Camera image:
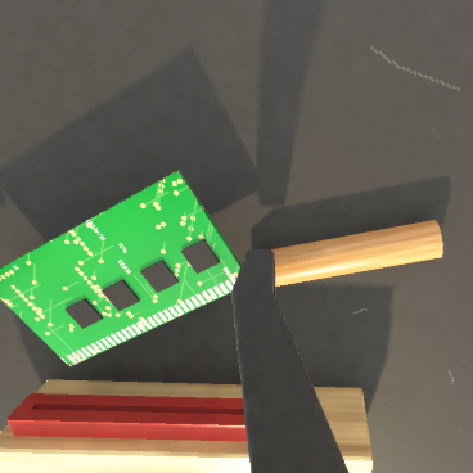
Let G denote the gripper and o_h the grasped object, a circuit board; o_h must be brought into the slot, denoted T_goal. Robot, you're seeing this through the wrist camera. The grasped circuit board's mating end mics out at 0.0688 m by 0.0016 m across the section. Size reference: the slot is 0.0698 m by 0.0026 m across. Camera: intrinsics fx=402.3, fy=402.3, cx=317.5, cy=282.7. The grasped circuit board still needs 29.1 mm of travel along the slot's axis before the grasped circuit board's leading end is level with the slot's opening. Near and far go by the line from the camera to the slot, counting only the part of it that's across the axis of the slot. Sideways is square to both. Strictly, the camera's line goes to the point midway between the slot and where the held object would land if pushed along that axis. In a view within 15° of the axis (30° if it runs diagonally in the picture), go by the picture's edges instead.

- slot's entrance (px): (139, 409)
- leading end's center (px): (156, 326)
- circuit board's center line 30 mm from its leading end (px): (89, 246)
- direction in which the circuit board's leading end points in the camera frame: [0.45, 0.78, 0.43]
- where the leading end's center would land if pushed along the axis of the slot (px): (168, 398)
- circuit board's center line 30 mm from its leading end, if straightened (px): (140, 234)
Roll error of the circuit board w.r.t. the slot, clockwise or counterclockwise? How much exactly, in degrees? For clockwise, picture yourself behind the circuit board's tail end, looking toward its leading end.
0°
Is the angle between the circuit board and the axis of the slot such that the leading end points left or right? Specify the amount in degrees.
right, 26°
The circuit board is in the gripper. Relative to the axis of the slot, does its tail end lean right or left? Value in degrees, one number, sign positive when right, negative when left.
-26
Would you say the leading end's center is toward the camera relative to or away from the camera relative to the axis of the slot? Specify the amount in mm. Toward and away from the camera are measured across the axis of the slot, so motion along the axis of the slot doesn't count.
away, 1.5 mm
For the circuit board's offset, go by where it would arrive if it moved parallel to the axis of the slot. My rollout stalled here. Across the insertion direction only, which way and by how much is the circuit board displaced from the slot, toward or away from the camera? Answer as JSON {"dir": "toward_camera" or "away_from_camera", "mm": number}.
{"dir": "away_from_camera", "mm": 1.5}
